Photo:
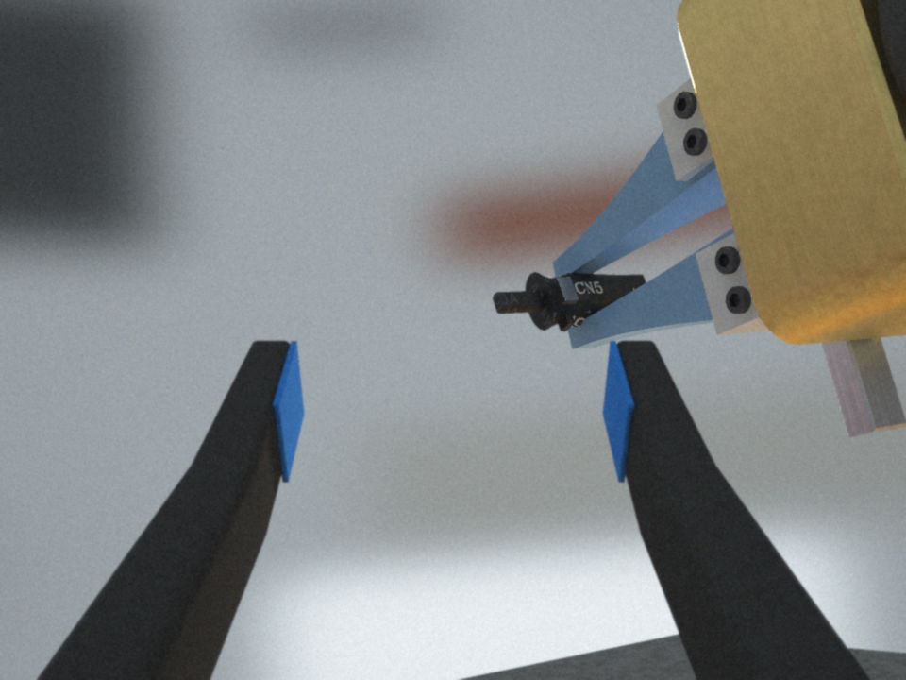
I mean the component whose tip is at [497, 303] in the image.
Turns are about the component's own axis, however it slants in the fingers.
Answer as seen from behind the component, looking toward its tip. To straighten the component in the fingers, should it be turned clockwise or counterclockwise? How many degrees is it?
Counterclockwise, 11 deg

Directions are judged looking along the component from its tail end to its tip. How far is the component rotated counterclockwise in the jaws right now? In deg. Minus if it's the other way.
-11

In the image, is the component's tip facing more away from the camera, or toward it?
Toward
